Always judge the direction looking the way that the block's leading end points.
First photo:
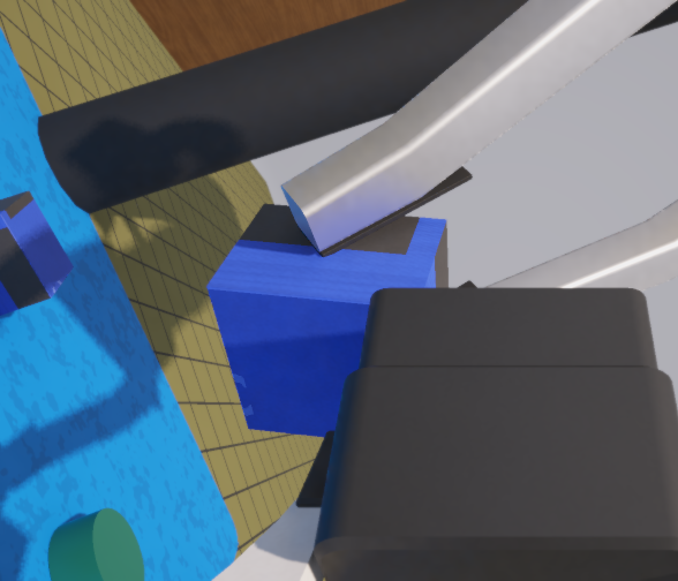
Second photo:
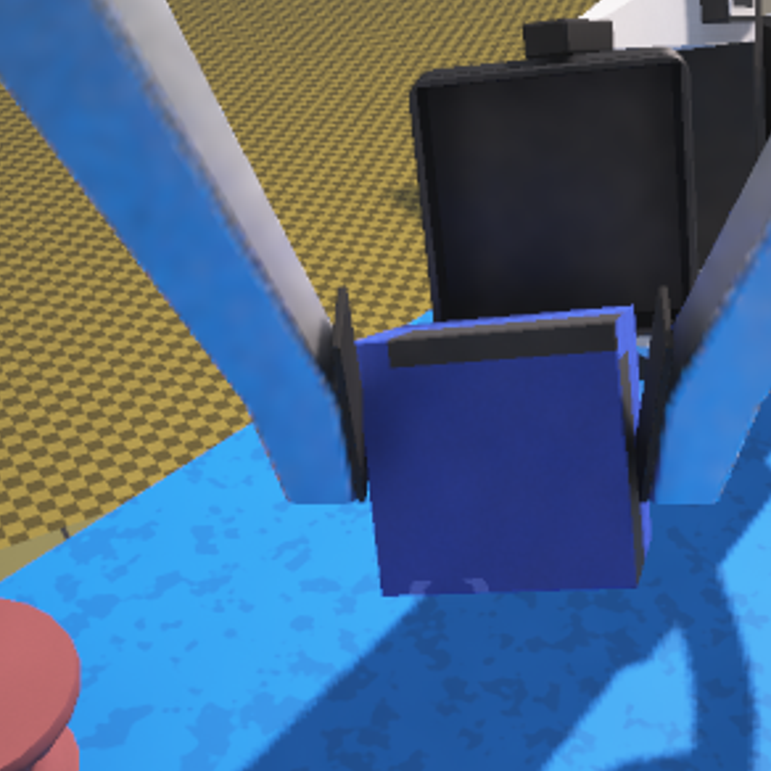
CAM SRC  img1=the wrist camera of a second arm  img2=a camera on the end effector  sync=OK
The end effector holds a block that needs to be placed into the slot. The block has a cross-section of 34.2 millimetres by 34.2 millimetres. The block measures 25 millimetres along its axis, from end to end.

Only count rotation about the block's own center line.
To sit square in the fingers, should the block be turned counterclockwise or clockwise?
Clockwise

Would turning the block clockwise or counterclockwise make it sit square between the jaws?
Clockwise
